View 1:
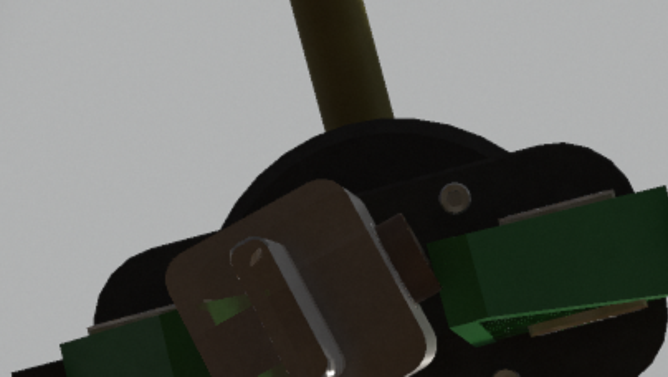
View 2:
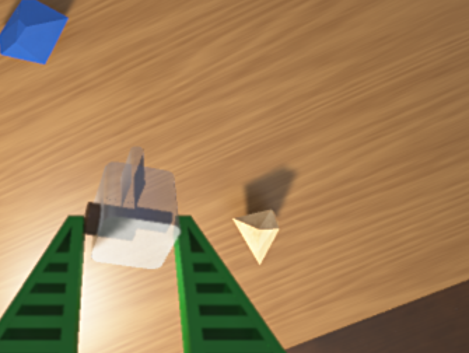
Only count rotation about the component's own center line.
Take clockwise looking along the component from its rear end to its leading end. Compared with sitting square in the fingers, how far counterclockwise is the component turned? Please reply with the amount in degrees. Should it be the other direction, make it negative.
-13.9

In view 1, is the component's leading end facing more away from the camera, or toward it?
Toward

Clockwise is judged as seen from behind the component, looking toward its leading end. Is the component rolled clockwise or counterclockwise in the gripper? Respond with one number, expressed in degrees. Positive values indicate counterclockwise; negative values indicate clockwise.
-13.9

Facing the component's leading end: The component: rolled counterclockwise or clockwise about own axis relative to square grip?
Counterclockwise
